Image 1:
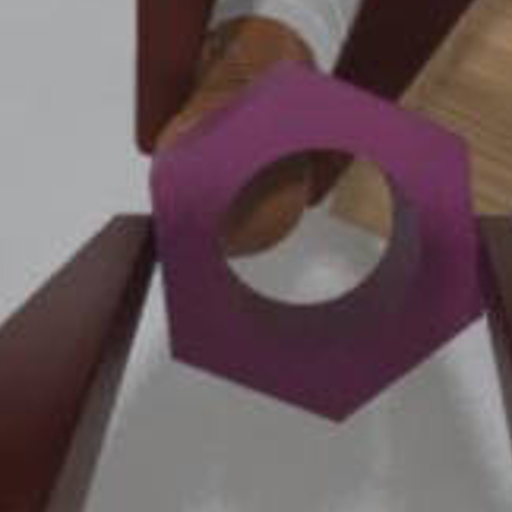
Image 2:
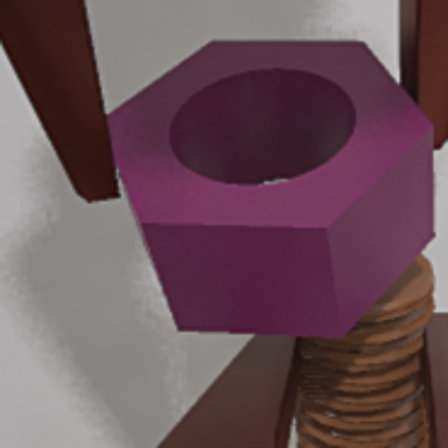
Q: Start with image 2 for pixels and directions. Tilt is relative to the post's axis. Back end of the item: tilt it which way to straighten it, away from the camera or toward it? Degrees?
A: Away from the camera, 16.0°
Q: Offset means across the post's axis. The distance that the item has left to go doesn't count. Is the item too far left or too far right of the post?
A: left
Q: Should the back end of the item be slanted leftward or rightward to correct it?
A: It should be slanted rightward.
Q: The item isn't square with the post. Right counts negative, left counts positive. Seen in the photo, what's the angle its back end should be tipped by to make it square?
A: -3.7°
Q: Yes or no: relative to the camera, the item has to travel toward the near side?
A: No
